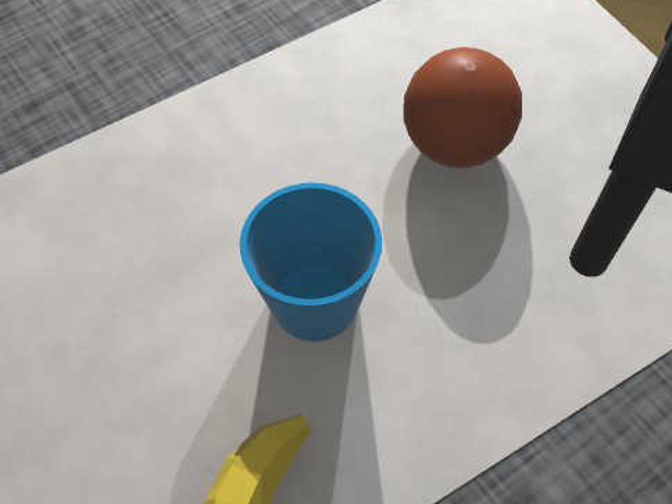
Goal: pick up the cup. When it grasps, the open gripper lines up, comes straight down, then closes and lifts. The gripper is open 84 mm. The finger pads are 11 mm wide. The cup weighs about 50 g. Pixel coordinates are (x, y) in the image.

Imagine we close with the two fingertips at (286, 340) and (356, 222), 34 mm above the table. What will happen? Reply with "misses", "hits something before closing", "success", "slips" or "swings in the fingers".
success
